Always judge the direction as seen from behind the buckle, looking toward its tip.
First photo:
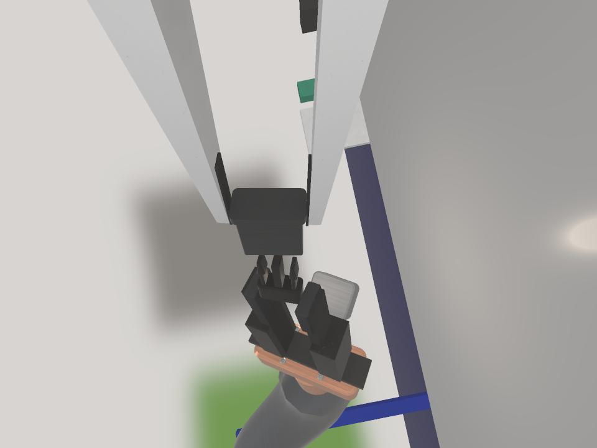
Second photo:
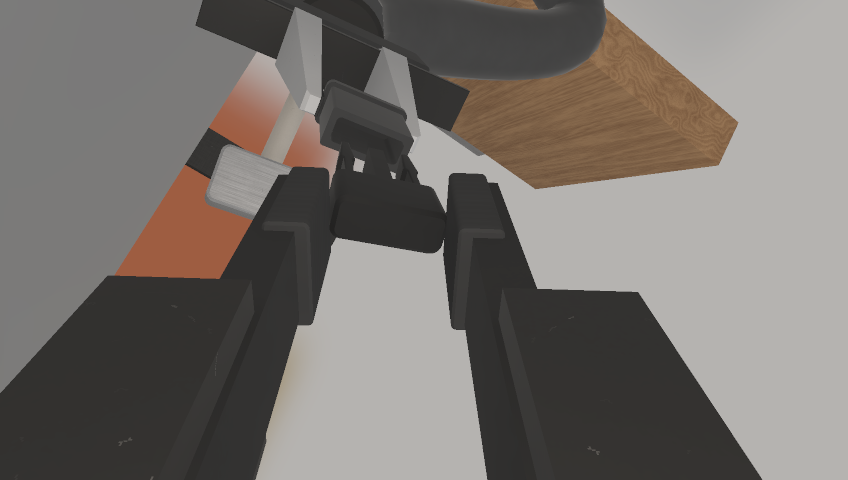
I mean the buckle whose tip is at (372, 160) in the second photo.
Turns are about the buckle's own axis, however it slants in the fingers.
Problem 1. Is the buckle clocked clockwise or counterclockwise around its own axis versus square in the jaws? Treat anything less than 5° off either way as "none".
Clockwise
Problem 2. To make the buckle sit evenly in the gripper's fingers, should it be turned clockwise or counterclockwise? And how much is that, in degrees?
13° counterclockwise
